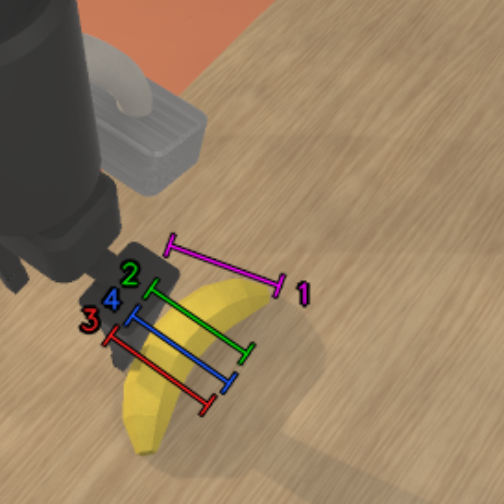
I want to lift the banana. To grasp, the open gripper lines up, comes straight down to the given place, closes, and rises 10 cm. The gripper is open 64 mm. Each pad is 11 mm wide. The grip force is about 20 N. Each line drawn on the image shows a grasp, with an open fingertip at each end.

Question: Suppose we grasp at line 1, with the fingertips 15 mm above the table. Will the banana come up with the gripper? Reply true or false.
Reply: false
